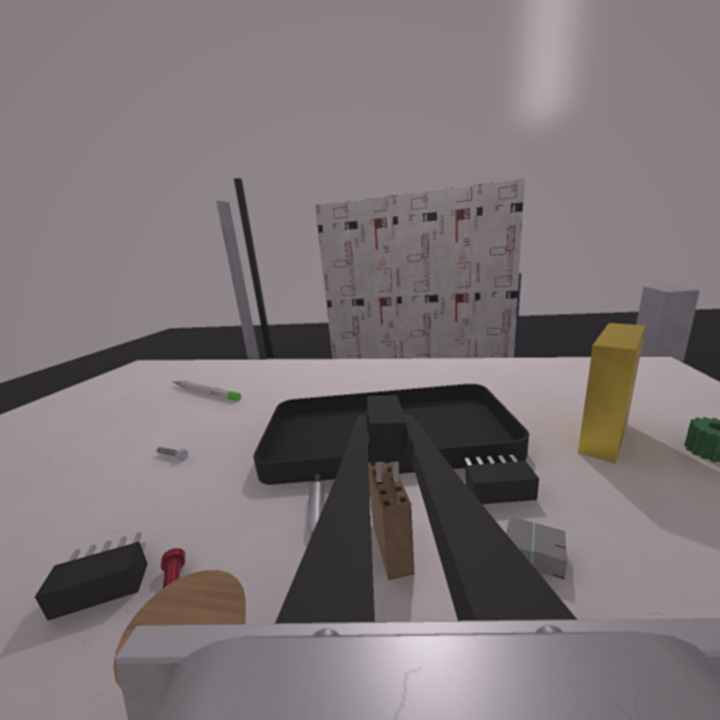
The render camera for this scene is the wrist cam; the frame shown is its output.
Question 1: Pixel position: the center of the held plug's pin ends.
(385, 463)

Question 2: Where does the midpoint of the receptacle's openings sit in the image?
(387, 480)

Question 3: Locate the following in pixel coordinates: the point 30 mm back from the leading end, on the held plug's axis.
(384, 409)

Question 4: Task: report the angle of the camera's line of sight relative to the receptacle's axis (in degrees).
51.4°

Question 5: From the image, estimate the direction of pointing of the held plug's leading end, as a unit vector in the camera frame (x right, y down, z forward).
[0.02, 0.98, 0.19]

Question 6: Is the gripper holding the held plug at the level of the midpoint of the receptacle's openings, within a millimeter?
no

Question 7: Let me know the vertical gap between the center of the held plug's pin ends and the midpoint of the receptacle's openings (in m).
0.0095 m

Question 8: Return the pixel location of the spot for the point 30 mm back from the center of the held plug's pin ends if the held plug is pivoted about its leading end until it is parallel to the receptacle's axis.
(381, 412)

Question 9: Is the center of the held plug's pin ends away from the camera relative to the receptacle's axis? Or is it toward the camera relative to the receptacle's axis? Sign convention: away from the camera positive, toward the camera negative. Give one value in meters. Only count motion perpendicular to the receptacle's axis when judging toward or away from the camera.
0.0012

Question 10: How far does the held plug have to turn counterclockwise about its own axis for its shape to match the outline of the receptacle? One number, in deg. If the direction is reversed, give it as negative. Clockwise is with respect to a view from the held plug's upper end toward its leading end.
9.8

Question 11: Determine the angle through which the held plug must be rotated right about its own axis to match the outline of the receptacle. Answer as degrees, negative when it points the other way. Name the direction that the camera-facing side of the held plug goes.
9.8

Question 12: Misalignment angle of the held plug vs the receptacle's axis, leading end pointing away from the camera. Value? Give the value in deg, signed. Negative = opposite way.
-7.5

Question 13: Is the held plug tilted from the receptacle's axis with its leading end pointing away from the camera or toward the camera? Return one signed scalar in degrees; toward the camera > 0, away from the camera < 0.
7.5

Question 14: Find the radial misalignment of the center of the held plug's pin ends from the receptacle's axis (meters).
0.0012 m

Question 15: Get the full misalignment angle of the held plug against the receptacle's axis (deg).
8.3°
